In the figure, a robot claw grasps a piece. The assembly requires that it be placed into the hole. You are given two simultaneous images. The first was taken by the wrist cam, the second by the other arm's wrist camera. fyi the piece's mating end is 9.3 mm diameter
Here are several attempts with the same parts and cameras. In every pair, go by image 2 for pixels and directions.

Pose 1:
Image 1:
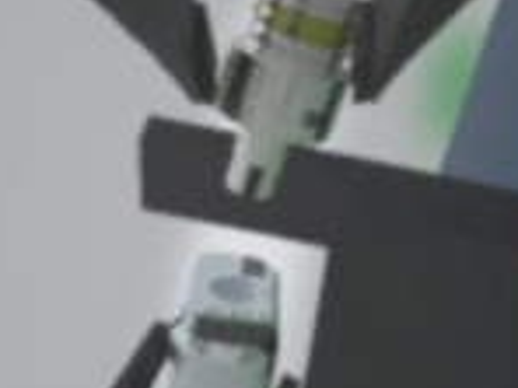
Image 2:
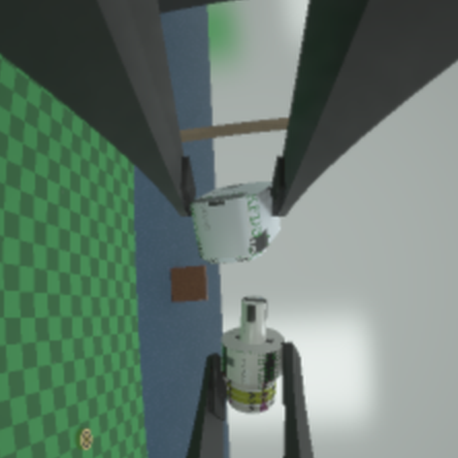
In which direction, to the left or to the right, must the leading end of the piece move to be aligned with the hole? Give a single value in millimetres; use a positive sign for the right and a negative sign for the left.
-1

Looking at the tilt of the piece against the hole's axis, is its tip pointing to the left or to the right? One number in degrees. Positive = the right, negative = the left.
9

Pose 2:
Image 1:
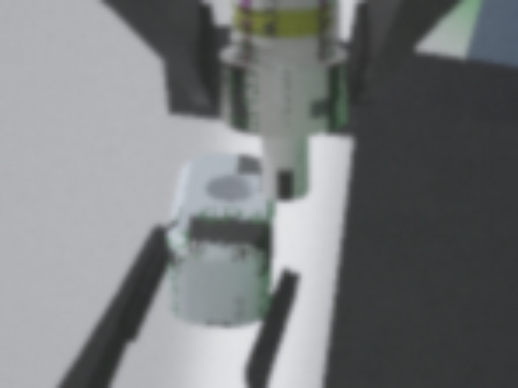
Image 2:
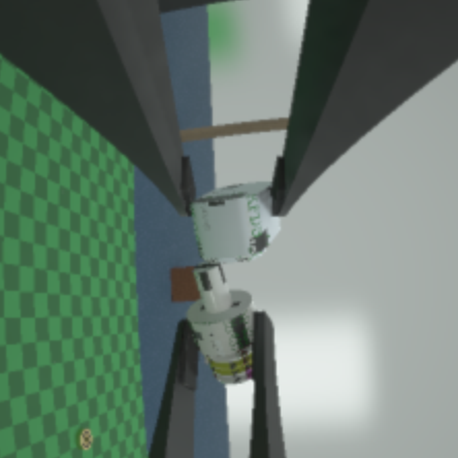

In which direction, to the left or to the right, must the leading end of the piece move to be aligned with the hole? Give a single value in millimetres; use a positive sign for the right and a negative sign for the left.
13

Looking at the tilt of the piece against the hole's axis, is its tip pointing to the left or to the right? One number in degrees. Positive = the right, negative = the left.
-6

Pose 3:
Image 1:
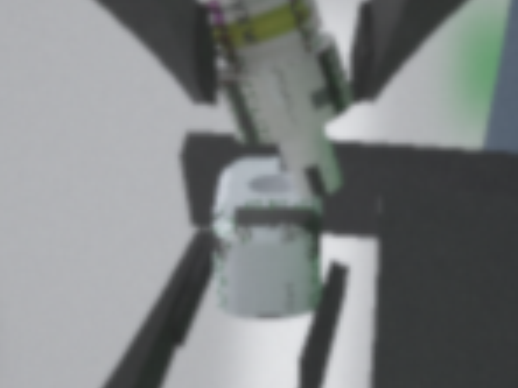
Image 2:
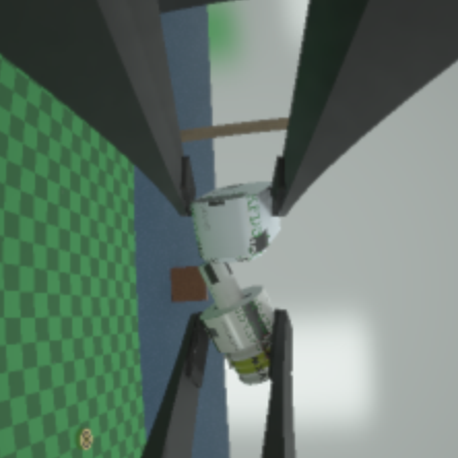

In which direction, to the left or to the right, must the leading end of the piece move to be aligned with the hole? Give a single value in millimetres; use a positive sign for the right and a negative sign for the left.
11

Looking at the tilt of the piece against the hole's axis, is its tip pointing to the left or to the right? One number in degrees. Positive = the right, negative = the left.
-17
